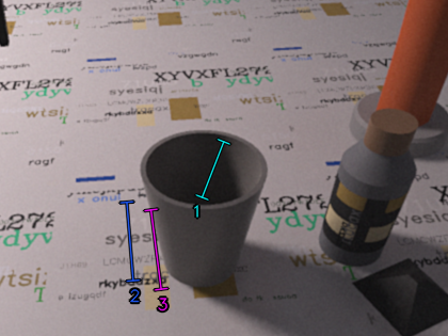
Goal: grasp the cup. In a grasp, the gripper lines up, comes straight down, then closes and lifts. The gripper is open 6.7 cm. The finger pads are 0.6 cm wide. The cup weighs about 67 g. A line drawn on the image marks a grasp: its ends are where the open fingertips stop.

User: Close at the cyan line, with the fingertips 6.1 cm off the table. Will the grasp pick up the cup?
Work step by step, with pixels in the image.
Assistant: Open fingertips: [202, 197] and [223, 141]
Way in: clear.
The fingers overlap it by 2.8 cm from their tips.
Width at the pads: 0.7 cm
Once gripped, the pads press on it about 5° from head-on.
Weight: about 67 g
Center of mass: [201, 219], 3.7 cm horizontally from the middle of where it's gripped
The pads can hold that.
Answer: Yes.
